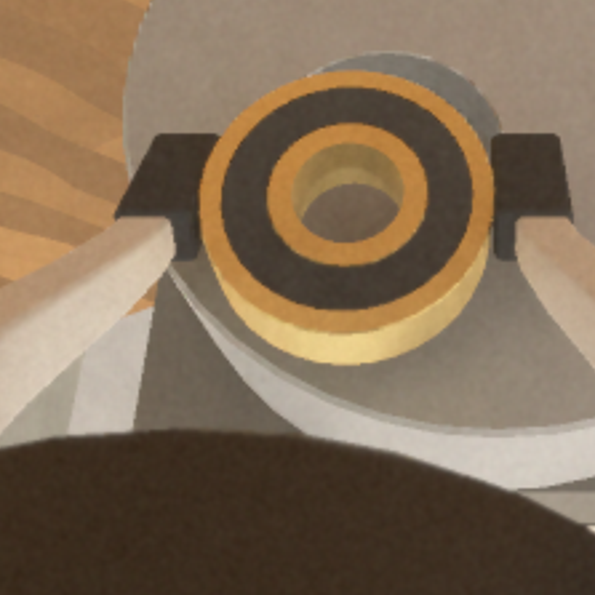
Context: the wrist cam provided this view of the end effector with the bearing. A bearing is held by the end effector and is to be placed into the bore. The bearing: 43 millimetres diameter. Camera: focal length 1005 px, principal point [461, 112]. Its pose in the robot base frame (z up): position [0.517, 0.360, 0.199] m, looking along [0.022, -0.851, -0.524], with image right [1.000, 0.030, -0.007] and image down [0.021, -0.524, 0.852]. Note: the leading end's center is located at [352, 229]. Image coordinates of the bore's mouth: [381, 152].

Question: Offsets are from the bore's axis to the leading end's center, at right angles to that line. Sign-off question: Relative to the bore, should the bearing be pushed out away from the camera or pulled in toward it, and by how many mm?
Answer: Out away from the camera, 19.4 mm

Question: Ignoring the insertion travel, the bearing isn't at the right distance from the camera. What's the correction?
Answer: Move it farther from the camera.
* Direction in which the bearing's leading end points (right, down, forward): [-0.04, 0.53, 0.85]
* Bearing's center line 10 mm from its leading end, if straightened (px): [345, 200]

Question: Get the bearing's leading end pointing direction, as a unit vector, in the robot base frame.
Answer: [-0.01, -1.00, 0.00]
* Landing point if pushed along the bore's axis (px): [360, 260]

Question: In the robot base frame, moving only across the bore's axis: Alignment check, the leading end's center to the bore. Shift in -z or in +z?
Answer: -z

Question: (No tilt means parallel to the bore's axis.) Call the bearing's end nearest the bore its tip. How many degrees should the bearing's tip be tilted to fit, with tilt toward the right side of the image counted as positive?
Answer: 3°

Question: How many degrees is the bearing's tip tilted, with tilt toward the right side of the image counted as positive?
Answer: -3°
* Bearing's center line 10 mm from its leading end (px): [348, 200]
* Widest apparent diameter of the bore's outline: 245 px
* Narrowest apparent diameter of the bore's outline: 211 px

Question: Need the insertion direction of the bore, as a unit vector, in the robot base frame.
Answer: [0.04, -1.00, 0.00]
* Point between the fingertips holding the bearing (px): [358, 156]
